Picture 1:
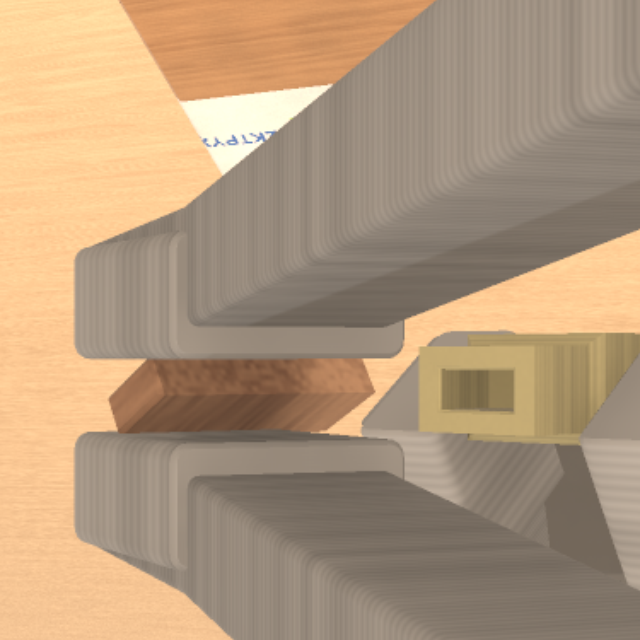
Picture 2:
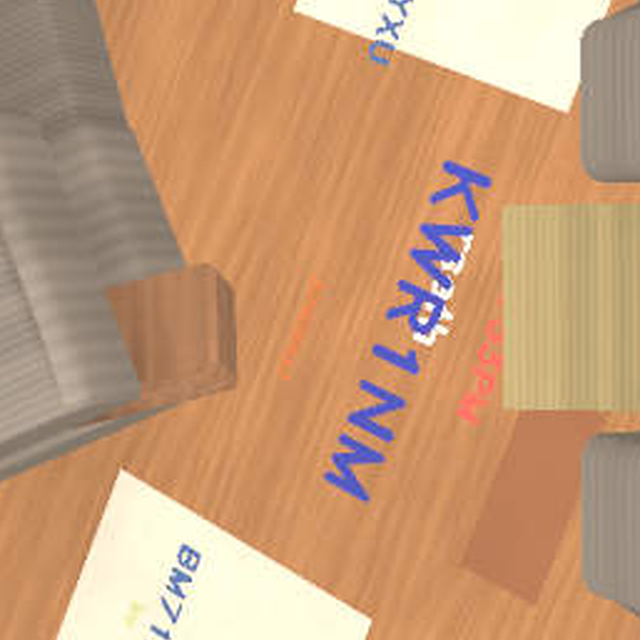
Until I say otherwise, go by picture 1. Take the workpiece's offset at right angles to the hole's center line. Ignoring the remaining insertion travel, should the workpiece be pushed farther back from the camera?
No.

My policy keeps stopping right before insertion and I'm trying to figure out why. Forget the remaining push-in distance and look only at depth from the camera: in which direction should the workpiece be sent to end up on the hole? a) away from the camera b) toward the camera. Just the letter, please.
b

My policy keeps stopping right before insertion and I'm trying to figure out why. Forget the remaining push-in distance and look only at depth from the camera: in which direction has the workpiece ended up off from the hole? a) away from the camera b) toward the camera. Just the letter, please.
a

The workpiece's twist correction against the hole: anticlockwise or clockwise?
The twist correction is clockwise.

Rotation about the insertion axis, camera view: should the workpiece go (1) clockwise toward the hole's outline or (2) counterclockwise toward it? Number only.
1

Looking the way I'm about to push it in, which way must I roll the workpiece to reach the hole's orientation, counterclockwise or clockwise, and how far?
Clockwise, 29°.

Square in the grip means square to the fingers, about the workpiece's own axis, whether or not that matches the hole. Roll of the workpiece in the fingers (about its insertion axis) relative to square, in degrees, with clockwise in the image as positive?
-29°

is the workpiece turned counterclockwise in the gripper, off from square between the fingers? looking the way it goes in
yes

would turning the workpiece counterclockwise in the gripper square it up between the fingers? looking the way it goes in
no

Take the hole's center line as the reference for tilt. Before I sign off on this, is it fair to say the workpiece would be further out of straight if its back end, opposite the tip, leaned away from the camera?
Yes

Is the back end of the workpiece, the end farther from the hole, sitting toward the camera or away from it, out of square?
Away from it
